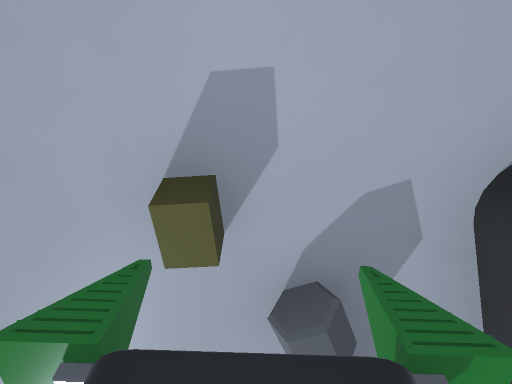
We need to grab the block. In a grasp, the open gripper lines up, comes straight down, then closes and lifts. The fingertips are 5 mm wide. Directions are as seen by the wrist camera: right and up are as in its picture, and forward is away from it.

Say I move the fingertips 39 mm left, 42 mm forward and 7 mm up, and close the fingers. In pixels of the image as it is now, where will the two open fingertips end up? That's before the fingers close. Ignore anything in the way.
(103, 234) and (266, 239)

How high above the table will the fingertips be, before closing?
17 mm

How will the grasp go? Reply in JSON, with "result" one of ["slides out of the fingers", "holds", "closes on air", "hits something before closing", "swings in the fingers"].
{"result": "holds"}

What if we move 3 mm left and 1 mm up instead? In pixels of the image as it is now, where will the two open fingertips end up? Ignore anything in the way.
(144, 260) and (351, 267)

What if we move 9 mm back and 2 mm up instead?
(145, 262) and (365, 269)

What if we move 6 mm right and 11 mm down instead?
(166, 288) and (374, 295)

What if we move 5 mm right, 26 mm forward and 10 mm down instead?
(177, 273) and (354, 278)

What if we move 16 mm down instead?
(151, 301) and (359, 308)
